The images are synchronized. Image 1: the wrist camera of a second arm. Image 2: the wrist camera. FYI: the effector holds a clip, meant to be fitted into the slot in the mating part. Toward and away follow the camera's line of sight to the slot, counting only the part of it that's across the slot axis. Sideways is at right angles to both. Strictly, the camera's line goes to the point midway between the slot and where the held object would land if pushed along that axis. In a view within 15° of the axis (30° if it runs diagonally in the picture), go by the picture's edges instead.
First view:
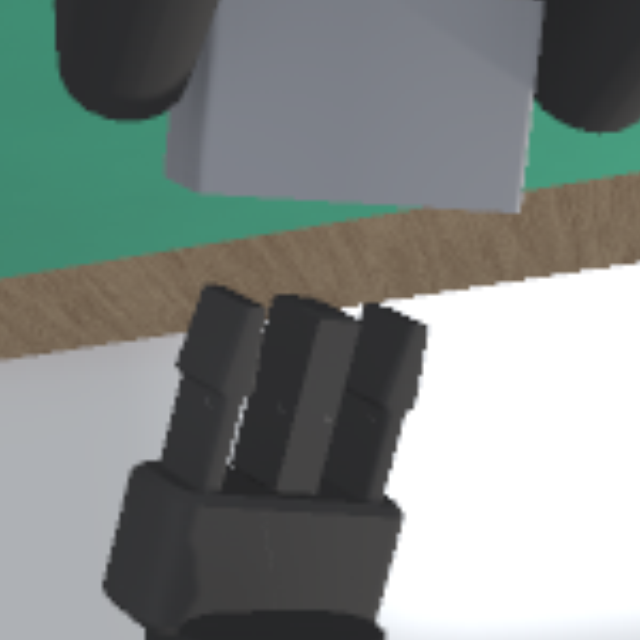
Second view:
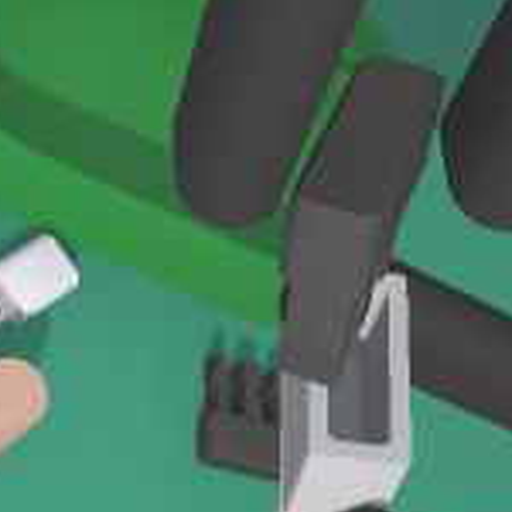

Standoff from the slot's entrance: 12.0 mm
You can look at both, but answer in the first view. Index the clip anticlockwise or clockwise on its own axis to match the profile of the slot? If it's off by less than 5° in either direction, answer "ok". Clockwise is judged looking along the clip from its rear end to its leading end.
Anticlockwise
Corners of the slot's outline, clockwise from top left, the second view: (328, 282), (388, 288), (391, 447), (328, 439)
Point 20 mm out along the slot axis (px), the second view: (391, 282)
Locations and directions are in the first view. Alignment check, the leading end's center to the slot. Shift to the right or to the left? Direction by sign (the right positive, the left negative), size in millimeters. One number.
0.8
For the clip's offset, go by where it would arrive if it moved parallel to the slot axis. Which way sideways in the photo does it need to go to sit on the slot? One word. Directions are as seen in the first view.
right
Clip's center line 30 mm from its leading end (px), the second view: (366, 156)
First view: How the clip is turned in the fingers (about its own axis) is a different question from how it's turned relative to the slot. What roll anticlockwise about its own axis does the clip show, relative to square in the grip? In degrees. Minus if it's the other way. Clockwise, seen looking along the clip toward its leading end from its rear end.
-27.5
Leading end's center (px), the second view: (333, 318)
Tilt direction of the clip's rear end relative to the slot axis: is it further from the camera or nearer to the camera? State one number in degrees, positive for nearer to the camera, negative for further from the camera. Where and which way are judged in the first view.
-0.8
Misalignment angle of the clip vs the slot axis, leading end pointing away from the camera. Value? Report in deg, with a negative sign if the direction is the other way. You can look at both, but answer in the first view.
-0.8
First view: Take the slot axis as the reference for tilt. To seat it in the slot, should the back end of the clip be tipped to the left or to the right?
right
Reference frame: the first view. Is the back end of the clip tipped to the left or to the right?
left
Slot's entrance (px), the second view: (359, 361)
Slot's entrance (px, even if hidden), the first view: (337, 194)
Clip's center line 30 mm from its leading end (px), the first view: (246, 581)
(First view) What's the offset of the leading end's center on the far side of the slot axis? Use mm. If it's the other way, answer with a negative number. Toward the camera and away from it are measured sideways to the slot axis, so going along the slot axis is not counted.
5.9
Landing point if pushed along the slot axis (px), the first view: (329, 187)
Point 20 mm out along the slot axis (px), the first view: (316, 394)
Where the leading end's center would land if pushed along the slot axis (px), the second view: (316, 364)
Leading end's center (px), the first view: (317, 304)
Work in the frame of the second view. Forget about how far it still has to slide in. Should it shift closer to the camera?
No
